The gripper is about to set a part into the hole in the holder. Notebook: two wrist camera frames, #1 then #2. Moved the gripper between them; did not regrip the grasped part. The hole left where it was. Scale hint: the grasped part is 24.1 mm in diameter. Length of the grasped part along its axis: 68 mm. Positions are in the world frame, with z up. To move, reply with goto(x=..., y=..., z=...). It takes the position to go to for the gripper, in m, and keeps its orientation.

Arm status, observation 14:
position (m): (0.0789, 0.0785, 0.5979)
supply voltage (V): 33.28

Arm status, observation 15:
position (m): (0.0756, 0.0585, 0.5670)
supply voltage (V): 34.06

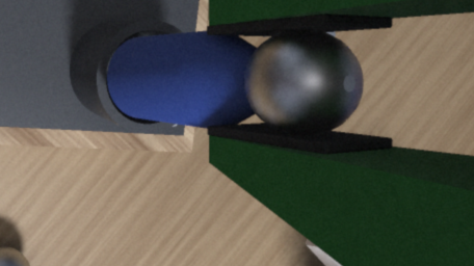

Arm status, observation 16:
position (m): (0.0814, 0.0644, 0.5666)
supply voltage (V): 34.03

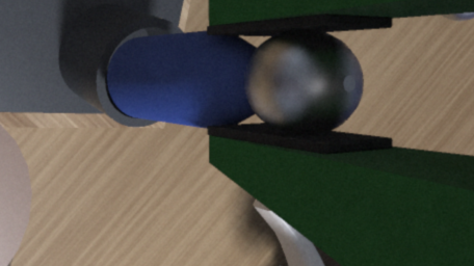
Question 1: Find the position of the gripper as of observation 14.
(0.0789, 0.0785, 0.5979)

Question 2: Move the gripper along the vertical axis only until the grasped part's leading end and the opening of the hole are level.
goto(x=0.0814, y=0.0644, z=0.5611)

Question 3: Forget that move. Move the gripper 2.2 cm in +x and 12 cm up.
goto(x=0.1034, y=0.0644, z=0.6866)
